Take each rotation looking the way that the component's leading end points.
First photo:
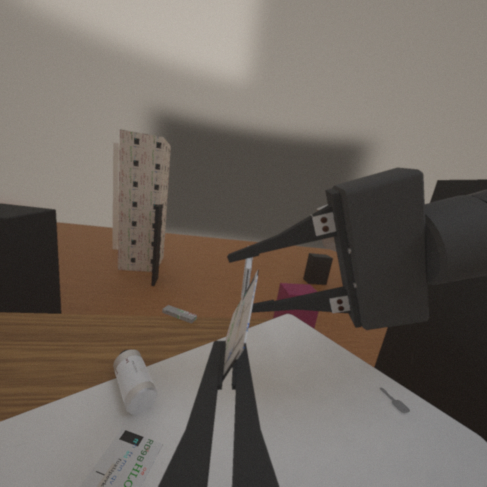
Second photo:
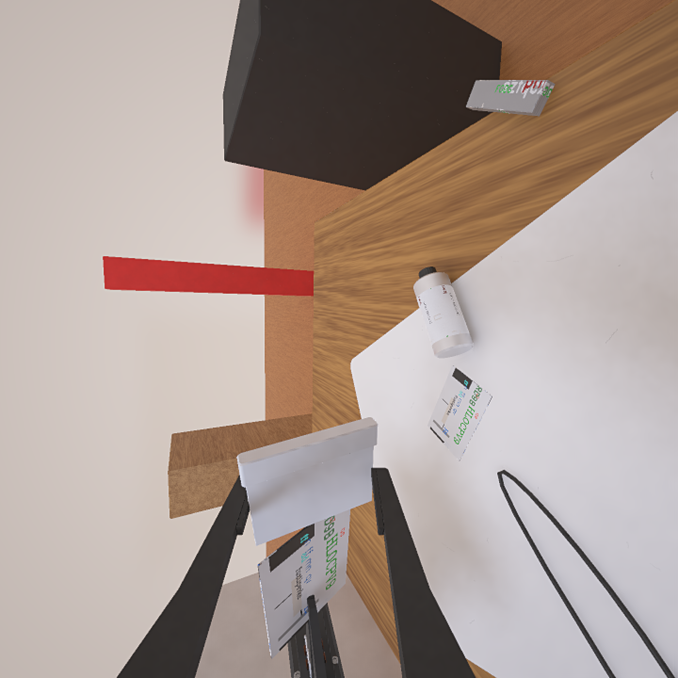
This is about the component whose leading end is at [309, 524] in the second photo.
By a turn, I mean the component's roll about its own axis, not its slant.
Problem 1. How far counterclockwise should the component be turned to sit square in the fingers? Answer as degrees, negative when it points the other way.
+26
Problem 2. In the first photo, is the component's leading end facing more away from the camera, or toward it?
away
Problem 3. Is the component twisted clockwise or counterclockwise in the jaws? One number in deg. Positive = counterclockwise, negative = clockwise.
-26
